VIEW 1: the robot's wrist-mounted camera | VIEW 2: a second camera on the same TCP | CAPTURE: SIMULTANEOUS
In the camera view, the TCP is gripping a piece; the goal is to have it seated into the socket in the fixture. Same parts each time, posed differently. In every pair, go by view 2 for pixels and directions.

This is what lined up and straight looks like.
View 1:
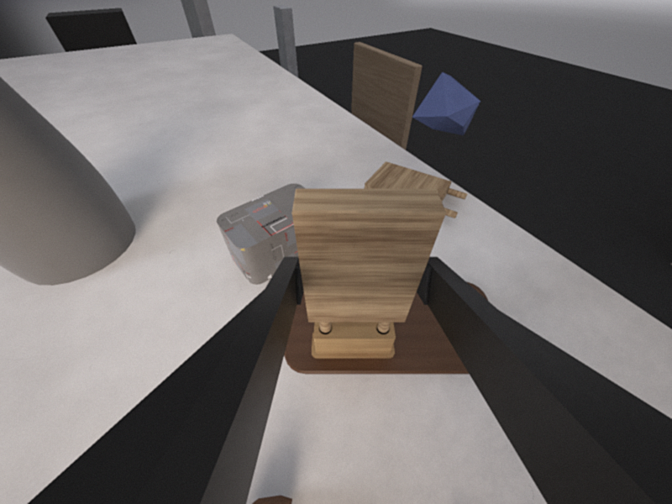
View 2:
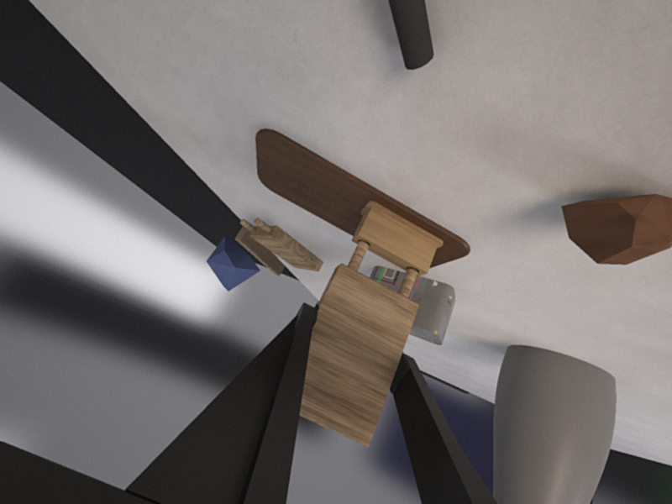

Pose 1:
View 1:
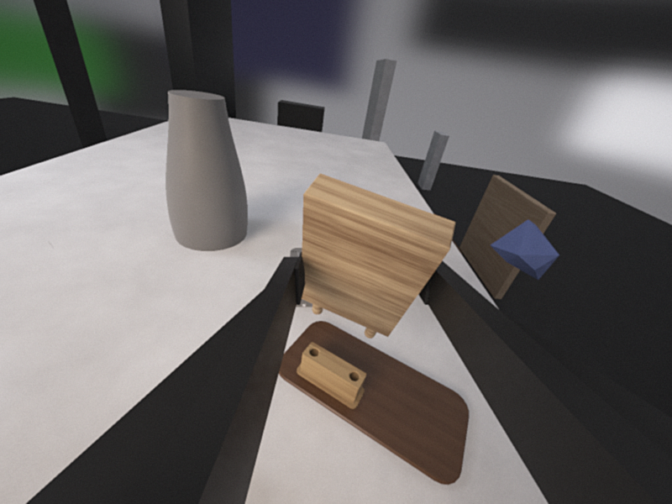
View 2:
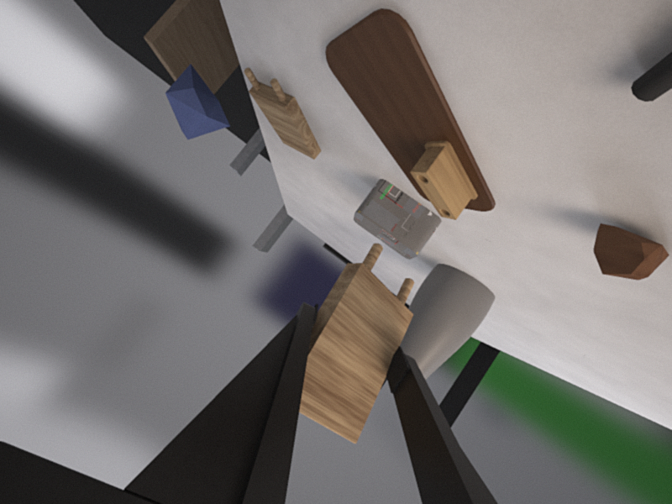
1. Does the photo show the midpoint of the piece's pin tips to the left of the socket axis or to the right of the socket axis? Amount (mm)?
3.1 mm right

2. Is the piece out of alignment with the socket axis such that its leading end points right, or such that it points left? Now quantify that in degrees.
7 deg left

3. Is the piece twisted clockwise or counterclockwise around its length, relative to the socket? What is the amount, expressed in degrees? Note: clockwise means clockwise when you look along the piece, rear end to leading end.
9 deg counterclockwise

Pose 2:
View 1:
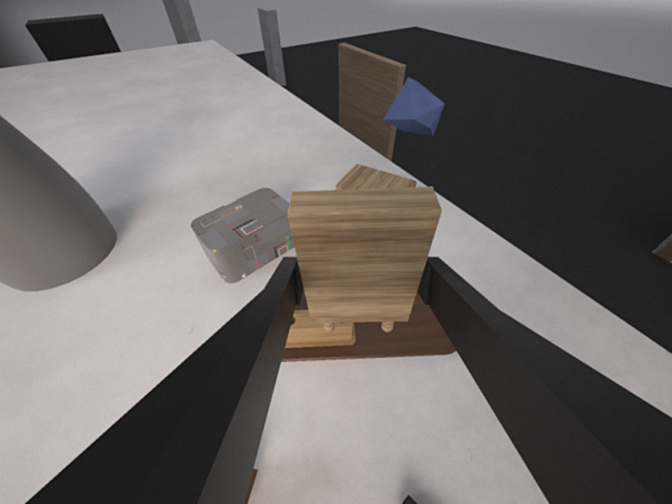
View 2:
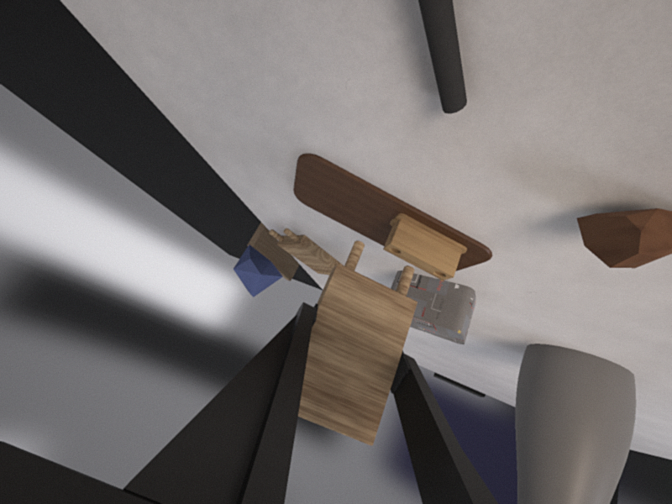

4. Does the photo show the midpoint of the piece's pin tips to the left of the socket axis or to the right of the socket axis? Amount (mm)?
15.4 mm left

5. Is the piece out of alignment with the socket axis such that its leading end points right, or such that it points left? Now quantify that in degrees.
2 deg left

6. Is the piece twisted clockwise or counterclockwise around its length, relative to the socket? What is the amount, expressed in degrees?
2 deg clockwise

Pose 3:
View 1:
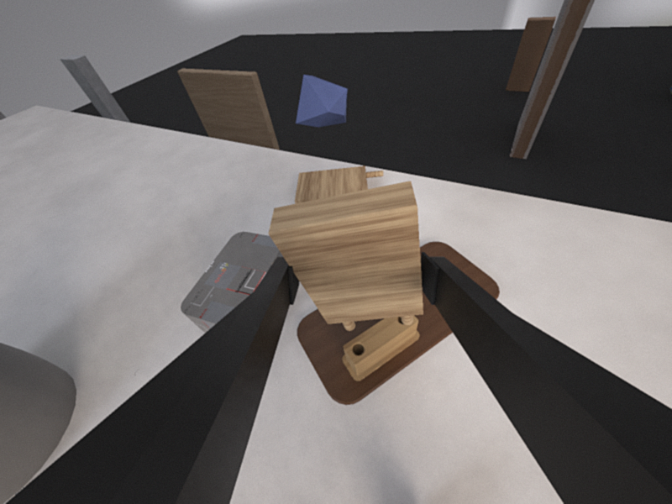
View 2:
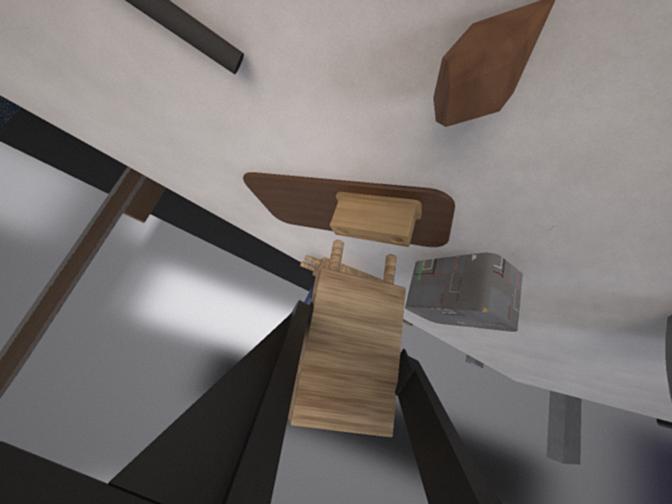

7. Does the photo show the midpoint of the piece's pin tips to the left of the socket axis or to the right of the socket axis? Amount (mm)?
0.5 mm right

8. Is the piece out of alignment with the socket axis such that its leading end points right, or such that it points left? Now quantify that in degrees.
8 deg left

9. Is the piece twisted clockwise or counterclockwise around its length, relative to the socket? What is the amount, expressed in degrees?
33 deg clockwise
